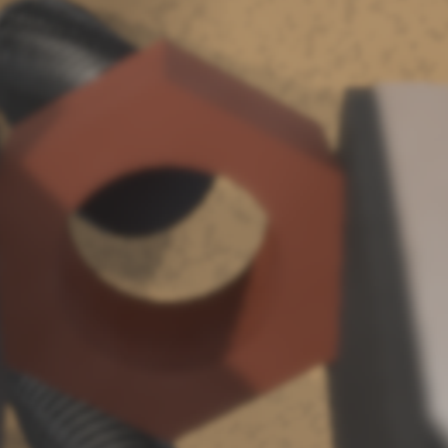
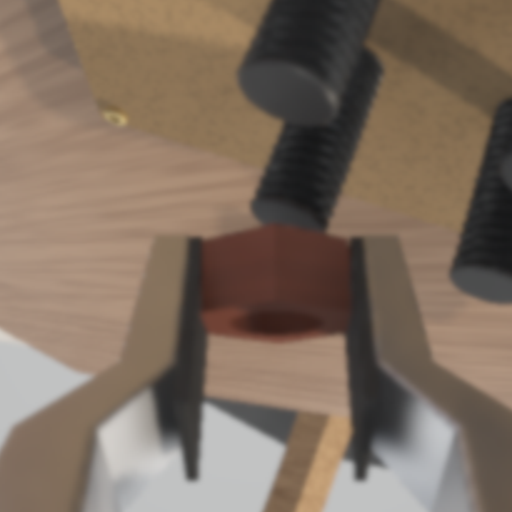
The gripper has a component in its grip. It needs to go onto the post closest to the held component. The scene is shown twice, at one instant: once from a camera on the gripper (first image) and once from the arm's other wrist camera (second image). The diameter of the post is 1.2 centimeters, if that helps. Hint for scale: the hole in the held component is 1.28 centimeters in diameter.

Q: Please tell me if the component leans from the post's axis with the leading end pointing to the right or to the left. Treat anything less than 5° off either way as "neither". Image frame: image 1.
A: Right
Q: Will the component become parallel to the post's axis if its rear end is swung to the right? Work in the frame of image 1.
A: Yes
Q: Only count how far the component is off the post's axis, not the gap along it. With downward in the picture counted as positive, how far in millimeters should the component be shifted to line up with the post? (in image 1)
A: -1.3 mm
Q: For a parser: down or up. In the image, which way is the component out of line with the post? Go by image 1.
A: down
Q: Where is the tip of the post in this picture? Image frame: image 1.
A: [145, 161]
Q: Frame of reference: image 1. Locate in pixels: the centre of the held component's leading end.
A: [167, 208]
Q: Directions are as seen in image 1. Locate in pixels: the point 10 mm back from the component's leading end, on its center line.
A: [167, 271]
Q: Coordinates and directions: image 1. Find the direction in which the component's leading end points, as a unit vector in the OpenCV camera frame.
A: [0.00, -0.42, 0.91]
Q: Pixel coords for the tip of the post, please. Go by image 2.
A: [286, 221]
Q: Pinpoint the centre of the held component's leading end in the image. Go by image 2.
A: [276, 252]
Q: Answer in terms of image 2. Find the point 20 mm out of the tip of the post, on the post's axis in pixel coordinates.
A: [236, 351]
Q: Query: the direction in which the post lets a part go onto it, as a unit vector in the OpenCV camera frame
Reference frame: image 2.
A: [0.34, -0.86, 0.38]
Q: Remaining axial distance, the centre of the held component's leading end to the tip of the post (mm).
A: 5.3 mm
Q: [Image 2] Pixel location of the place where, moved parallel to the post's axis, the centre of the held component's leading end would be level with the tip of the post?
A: [289, 218]
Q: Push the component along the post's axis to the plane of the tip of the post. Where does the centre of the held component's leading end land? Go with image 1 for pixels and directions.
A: [140, 180]
